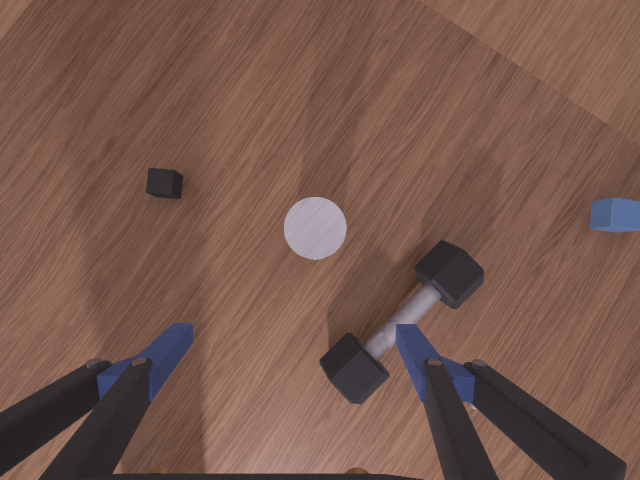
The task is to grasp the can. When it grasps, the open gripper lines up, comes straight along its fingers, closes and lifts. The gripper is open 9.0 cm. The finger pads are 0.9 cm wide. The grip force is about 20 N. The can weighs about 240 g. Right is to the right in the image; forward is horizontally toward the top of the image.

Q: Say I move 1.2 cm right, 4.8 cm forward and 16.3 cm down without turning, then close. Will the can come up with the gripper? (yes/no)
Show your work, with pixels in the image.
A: Open fingertips: (269, 243) and (369, 243)
Their height above the table: 11.2 cm
Way in: clear.
The fingers overlap it by 2.4 cm from their tips.
Width at the pads: 4.9 cm
Once gripped, the pads press on it about 20° from head-on.
Weight: about 240 g
Center of mass: (315, 234)
The pads can hold that.
Answer: yes

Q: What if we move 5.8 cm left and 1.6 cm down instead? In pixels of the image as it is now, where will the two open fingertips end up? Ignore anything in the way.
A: (85, 326) and (270, 327)

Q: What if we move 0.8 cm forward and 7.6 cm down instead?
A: (233, 297) and (370, 298)

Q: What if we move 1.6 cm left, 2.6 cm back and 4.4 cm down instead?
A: (191, 364) and (351, 365)

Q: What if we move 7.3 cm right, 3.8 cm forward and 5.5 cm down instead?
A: (346, 250) and (495, 251)

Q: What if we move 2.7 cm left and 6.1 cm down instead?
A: (183, 313) and (330, 314)

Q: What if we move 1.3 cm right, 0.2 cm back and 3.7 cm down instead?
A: (240, 323) and (405, 323)

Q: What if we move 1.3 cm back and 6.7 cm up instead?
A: (103, 433) and (451, 434)

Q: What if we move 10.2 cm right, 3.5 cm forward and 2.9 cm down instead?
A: (405, 254) and (574, 255)
